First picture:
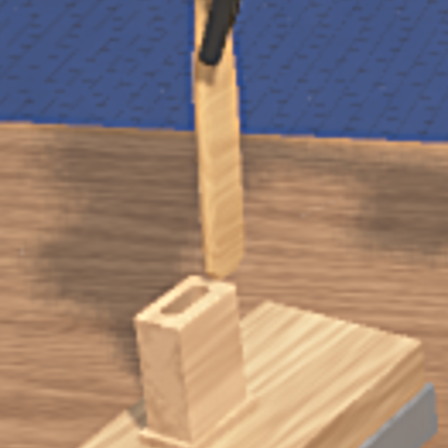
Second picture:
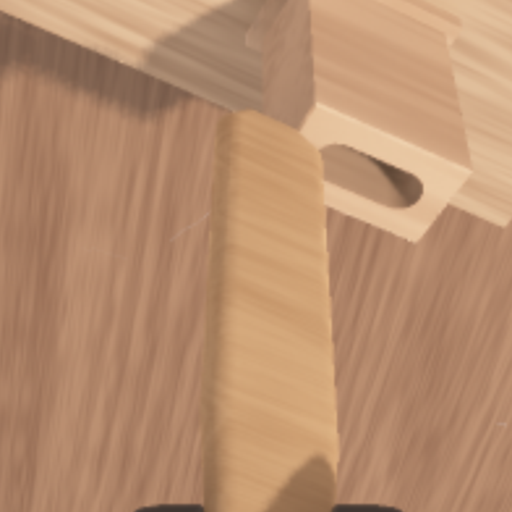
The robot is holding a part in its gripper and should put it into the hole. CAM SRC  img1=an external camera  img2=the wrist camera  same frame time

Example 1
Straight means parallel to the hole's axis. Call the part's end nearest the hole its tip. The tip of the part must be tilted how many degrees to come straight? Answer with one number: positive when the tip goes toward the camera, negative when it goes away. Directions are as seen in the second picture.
+3°

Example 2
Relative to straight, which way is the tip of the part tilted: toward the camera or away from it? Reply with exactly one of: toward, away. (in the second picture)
away

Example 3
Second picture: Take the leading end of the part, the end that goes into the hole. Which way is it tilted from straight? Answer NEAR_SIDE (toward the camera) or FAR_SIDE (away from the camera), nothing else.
FAR_SIDE

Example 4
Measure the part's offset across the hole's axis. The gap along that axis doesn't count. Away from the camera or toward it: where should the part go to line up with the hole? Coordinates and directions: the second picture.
Away from it

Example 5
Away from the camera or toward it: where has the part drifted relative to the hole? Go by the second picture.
Toward it

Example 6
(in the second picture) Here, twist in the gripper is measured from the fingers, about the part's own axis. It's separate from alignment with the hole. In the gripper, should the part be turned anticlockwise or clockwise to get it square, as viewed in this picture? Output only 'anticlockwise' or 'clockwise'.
anticlockwise

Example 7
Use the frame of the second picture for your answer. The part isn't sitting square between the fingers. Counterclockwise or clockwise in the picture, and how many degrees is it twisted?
Clockwise, 28°

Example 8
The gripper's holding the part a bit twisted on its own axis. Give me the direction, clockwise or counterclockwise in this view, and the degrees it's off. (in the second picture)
Clockwise, 28°

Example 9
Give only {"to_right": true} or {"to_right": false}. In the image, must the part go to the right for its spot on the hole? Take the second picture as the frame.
{"to_right": true}

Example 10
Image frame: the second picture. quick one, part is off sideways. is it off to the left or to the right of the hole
to the left
